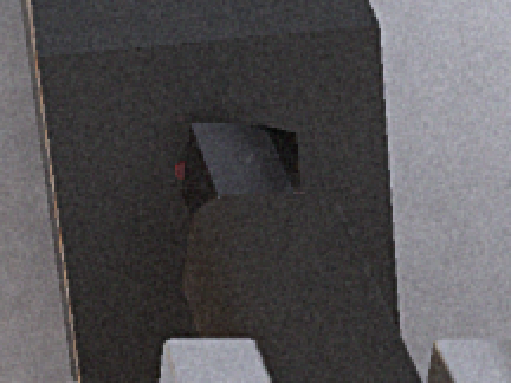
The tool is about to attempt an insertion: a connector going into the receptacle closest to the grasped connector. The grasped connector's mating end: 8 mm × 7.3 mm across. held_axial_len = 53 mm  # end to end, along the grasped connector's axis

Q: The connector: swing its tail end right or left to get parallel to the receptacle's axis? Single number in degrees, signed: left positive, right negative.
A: 5
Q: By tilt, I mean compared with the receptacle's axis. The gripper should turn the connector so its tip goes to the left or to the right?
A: So the tip goes to the right.
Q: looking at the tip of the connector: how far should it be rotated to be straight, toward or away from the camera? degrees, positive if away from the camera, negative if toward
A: +8°
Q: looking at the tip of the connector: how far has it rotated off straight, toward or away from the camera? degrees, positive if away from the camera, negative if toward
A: -8°
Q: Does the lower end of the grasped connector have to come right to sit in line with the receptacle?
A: Yes
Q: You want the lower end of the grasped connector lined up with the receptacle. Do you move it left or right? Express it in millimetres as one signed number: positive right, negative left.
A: 3
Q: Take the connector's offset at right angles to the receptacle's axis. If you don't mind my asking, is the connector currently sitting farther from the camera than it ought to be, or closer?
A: closer
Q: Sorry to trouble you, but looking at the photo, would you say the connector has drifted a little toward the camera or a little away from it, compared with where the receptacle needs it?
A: toward
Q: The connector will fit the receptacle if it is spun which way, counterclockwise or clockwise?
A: counterclockwise
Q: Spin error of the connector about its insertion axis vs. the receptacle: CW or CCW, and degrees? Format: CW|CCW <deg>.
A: CW 10
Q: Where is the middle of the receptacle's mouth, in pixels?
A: [256, 163]
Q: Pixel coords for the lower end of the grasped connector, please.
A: [224, 155]
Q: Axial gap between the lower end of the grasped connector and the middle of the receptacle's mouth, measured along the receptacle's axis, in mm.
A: 5 mm
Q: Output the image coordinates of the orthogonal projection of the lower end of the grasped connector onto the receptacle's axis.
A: [266, 196]
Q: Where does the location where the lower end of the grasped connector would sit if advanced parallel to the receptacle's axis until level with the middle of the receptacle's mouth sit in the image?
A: [215, 123]
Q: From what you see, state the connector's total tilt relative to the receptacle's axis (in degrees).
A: 9 degrees
